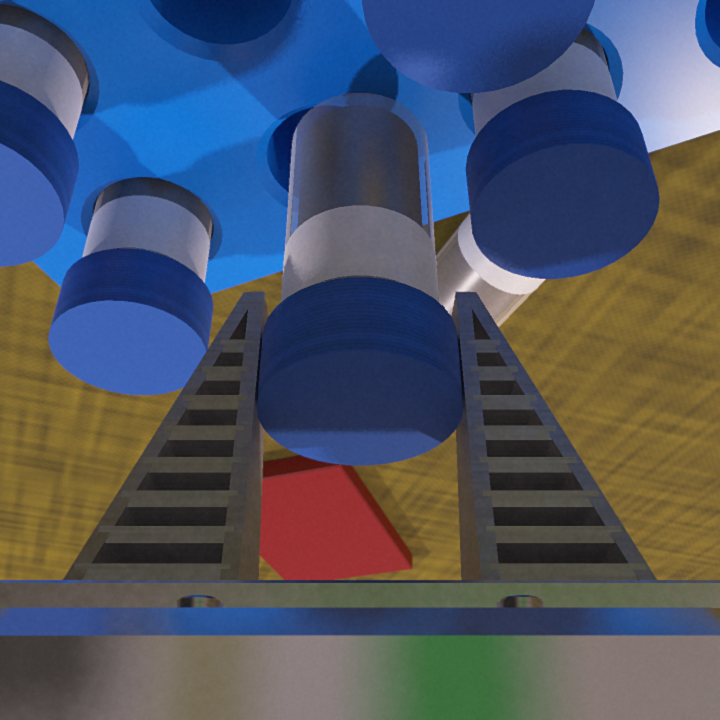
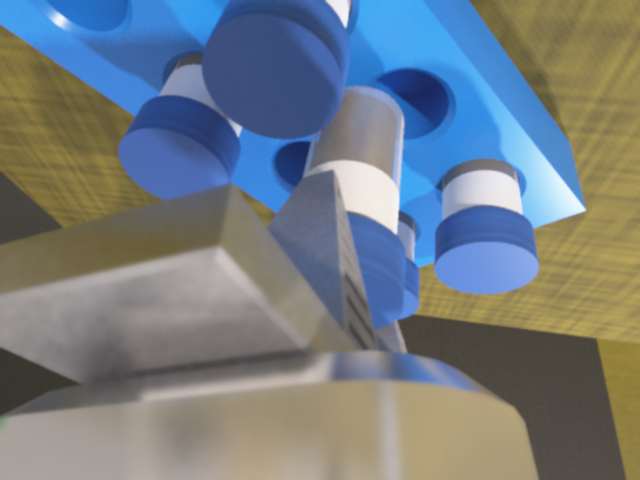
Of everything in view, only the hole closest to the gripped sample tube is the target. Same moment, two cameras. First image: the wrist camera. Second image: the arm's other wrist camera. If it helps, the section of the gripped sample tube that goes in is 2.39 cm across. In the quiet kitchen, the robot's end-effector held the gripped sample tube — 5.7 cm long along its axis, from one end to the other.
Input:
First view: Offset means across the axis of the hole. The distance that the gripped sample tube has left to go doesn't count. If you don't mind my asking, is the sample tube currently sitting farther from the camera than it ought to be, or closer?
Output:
closer
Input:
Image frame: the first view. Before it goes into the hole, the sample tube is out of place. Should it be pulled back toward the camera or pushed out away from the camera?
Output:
Pushed out
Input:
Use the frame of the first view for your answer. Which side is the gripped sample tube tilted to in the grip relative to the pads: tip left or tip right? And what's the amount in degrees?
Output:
0 degrees
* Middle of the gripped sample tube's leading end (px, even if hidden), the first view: (359, 145)
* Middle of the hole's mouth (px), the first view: (330, 165)
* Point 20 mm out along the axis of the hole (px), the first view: (328, 240)
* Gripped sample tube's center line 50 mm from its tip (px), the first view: (359, 374)
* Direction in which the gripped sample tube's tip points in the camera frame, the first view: [0.00, -0.80, 0.60]
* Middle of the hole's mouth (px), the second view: (404, 111)
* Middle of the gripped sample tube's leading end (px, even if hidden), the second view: (360, 120)
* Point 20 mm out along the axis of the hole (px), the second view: (400, 161)
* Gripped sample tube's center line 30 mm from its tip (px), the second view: (347, 203)
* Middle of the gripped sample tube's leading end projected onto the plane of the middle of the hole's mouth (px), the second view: (363, 103)
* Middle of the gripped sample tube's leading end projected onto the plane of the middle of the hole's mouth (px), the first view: (359, 119)
